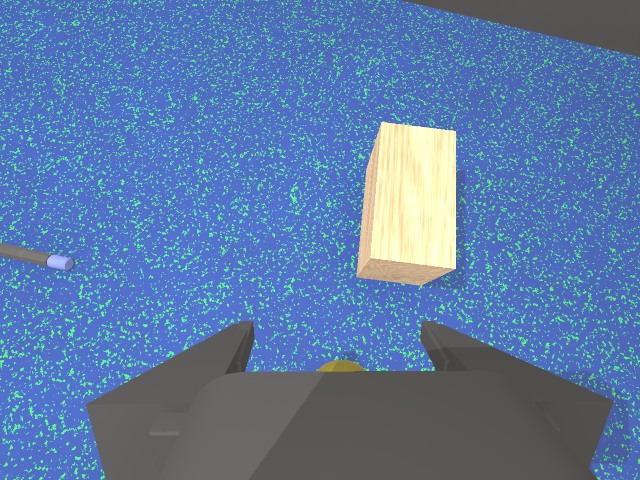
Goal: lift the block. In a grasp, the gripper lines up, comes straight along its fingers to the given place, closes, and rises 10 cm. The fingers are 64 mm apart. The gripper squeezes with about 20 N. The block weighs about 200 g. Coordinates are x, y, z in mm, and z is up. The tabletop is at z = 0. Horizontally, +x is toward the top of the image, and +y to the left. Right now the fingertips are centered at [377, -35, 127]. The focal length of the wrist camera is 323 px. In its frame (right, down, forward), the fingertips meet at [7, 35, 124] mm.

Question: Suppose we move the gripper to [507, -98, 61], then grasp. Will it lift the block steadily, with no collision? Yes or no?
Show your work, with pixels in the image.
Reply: Open fingertips: [371, 138] and [462, 139]
Their height above the table: 61 mm
Way in: clear.
The fingers overlap it by 7 mm from their tips.
Width at the pads: 53 mm
Once gripped, the pads press on it about 10° from head-on.
Weight: about 200 g
Center of mass: [402, 209]
The pads can hold that.
Answer: Yes

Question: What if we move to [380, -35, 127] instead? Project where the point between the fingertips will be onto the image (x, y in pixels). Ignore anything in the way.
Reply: [337, 320]

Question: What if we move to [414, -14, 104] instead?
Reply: [290, 252]

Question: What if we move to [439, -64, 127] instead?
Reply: [401, 184]

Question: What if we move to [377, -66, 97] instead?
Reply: [398, 331]

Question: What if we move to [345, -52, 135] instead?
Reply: [391, 427]

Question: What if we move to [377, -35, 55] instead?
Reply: [328, 333]

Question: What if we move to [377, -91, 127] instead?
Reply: [482, 330]

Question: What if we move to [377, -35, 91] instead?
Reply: [332, 331]
